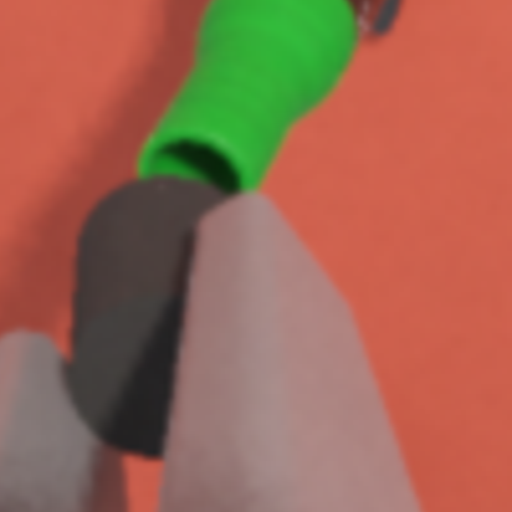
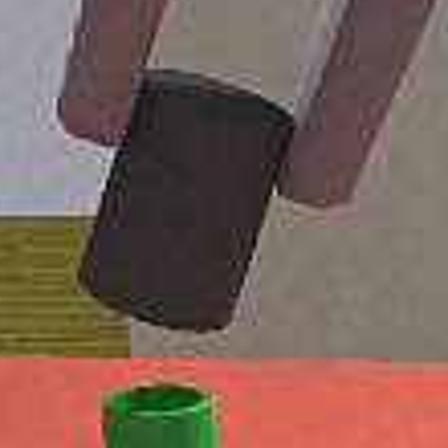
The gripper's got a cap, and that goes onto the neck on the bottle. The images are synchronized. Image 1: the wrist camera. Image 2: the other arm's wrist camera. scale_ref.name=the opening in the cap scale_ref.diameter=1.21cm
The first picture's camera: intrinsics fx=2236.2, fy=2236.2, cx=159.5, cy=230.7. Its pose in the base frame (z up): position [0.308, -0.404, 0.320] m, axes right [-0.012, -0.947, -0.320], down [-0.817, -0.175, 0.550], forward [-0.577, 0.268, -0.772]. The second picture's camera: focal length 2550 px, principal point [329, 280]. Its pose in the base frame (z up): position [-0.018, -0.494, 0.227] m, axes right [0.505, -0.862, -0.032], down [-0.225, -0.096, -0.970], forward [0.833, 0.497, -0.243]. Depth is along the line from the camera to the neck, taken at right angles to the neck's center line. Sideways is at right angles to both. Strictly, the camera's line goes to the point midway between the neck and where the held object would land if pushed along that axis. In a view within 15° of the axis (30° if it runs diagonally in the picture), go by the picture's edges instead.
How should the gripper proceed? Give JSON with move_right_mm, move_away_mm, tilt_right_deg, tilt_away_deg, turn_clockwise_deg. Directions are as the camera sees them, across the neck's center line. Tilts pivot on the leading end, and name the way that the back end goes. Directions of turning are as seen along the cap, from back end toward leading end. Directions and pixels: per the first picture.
{"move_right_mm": -0.9, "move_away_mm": -0.4, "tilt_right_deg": -14, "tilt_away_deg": 15, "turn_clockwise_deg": 0}
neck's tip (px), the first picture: [194, 181]
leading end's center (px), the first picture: [165, 252]
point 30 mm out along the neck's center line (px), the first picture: [85, 370]
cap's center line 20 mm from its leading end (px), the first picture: [165, 366]
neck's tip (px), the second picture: [157, 398]
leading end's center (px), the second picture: [153, 299]
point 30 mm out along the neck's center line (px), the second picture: [142, 111]
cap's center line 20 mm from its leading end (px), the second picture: [212, 117]
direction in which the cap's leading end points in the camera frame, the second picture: [-0.31, 0.91, 0.28]
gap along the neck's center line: 10.8 mm
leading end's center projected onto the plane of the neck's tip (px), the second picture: [158, 401]
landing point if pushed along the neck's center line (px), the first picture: [201, 189]
